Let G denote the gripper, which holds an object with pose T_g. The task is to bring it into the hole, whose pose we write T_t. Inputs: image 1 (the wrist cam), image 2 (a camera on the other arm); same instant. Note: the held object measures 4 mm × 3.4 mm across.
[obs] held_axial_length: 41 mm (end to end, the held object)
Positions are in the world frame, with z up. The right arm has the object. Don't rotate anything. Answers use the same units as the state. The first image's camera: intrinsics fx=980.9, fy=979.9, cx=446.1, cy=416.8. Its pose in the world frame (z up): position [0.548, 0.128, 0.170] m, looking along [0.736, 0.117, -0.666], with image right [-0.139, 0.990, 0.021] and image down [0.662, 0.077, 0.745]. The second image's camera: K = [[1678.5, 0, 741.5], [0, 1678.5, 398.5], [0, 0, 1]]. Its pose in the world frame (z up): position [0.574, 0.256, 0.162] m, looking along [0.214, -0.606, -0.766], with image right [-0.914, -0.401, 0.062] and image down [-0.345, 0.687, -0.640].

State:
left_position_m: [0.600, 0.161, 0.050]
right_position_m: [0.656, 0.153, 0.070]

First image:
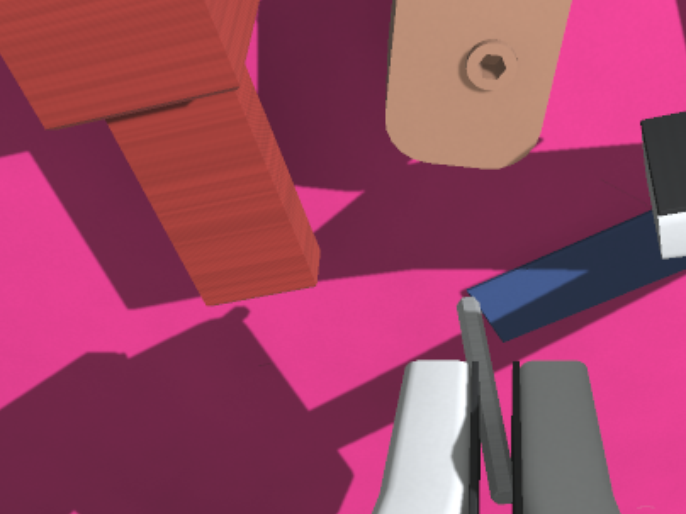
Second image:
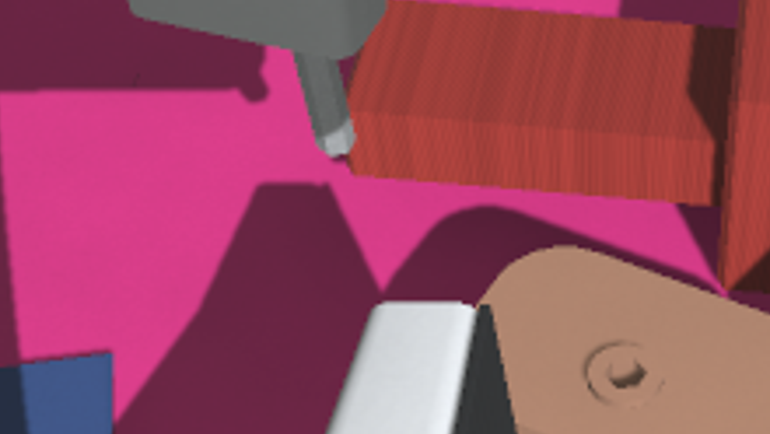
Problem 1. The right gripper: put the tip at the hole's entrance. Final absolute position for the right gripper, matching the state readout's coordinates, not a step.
[0.623, 0.152, 0.051]
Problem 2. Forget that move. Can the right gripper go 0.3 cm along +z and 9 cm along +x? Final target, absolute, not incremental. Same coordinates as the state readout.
[0.746, 0.153, 0.073]
